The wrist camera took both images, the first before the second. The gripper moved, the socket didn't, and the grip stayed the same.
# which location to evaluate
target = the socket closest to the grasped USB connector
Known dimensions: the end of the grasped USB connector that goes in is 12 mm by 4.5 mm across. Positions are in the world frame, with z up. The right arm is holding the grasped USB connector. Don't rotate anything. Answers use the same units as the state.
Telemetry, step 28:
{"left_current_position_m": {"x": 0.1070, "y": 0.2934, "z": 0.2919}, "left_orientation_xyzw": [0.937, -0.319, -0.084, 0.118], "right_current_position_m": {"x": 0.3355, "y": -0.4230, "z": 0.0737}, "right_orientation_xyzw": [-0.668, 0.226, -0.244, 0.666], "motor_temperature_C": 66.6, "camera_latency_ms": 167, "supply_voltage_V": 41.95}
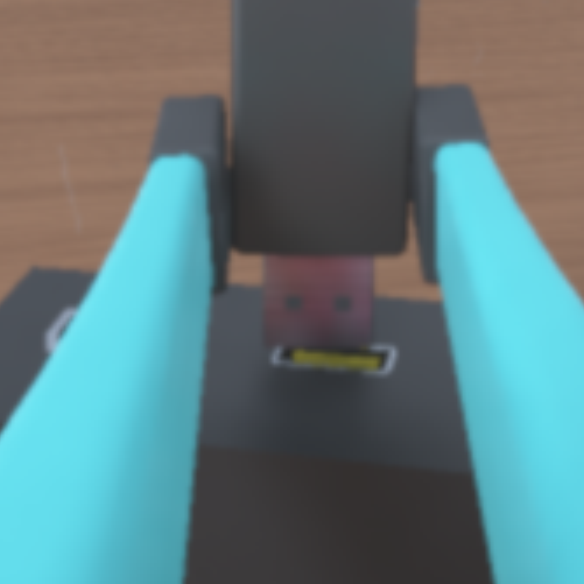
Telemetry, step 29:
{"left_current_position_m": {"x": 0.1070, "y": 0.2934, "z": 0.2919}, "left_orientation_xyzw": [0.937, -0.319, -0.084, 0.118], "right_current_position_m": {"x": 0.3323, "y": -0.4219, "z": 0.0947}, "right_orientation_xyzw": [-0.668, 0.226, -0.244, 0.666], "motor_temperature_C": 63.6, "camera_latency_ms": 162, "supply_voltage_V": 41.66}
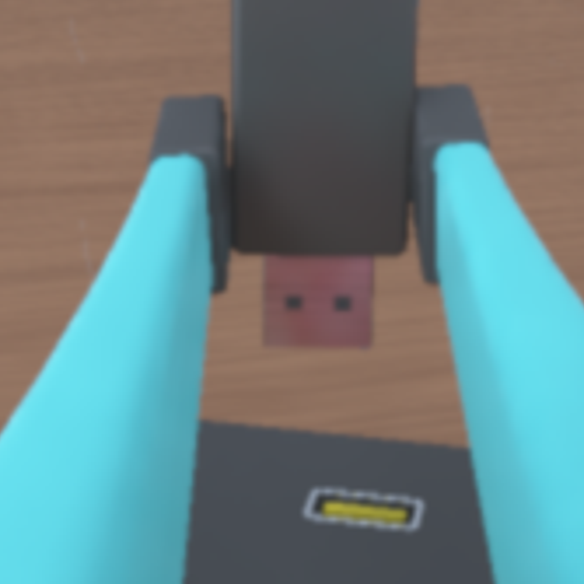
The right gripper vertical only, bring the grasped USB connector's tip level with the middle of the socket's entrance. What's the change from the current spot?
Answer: {"x": 0.0000, "y": 0.0000, "z": -0.0230}
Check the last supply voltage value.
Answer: 41.66 V
